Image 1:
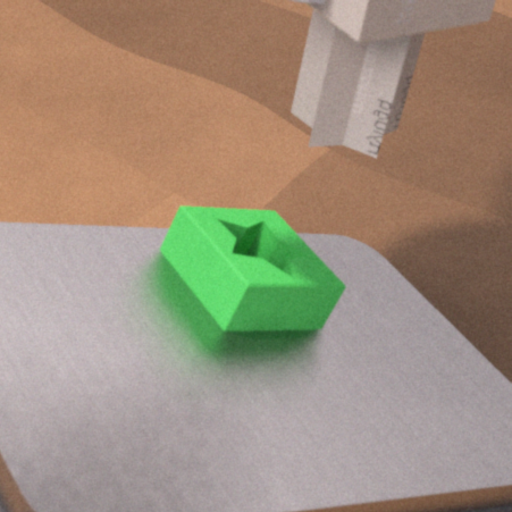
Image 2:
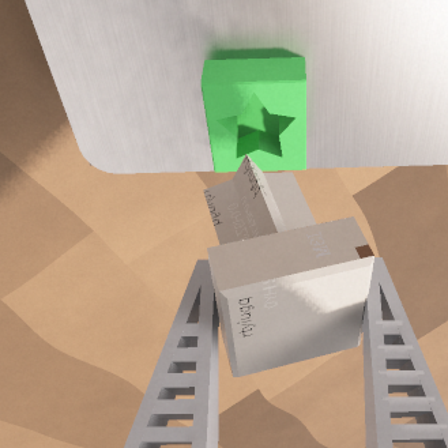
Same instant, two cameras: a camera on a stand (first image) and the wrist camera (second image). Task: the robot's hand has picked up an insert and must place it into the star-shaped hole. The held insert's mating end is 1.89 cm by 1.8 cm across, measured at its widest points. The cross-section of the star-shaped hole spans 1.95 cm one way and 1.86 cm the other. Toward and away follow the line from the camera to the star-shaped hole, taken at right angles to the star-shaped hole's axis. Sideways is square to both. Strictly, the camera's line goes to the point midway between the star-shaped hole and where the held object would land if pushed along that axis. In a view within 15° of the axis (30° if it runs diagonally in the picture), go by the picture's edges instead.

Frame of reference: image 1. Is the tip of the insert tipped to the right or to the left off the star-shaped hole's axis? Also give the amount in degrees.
11.9 deg right
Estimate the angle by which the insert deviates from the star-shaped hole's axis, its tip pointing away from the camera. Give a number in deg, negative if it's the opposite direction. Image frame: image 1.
+10.9
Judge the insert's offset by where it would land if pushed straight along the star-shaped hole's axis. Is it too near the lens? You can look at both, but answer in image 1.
Yes
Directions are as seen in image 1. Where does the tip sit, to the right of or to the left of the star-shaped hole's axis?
Right
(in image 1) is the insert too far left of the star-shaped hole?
no
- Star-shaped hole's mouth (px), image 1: [262, 244]
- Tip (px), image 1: [343, 129]
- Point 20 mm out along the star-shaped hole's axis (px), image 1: [308, 156]
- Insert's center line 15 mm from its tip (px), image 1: [362, 53]
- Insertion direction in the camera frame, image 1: [-0.31, 0.79, 0.52]
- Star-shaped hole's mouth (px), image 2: [257, 130]
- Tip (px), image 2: [249, 192]
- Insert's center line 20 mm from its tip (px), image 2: [275, 260]
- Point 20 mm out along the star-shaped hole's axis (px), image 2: [254, 182]
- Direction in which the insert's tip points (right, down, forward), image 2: [-0.28, -0.75, 0.60]
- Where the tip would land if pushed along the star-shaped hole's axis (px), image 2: [253, 116]
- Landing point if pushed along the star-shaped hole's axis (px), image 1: [275, 256]
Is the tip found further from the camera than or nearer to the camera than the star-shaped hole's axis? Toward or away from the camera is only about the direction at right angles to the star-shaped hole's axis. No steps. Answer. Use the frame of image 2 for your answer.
Nearer
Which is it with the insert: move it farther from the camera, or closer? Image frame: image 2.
Move it farther from the camera, 4 mm.
